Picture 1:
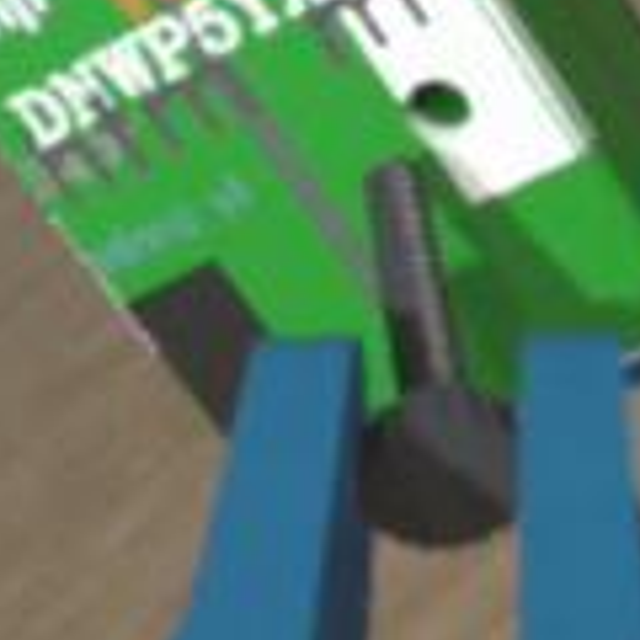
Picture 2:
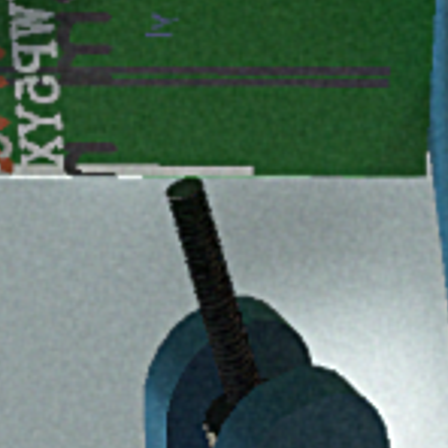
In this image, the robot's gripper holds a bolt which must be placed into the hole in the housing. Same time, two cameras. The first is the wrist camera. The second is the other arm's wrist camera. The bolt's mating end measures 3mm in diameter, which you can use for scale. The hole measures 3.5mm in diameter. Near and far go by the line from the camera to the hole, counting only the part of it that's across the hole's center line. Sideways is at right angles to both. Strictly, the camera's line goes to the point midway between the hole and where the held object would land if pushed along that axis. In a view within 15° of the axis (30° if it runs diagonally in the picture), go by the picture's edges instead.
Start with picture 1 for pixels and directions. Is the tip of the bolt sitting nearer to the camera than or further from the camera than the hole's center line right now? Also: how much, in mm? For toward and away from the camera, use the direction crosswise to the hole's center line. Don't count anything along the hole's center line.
1 mm further

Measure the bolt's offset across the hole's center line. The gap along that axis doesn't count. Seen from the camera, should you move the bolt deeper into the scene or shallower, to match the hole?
Shallower

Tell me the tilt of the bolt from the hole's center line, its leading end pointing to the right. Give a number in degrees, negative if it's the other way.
-19

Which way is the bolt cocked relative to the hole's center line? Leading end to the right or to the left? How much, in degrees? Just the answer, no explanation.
19° left

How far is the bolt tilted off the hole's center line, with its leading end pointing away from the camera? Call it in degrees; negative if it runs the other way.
0

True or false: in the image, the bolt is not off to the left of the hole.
False
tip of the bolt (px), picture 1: [393, 179]
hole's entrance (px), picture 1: [438, 109]
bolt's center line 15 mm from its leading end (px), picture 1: [431, 390]
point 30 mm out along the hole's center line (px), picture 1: [291, 479]
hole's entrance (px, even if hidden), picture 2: [180, 132]
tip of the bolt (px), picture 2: [183, 186]
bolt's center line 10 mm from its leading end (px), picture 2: [219, 306]
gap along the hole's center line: 6 mm
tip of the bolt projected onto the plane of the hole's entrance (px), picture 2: [182, 121]
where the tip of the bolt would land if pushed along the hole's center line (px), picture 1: [417, 121]
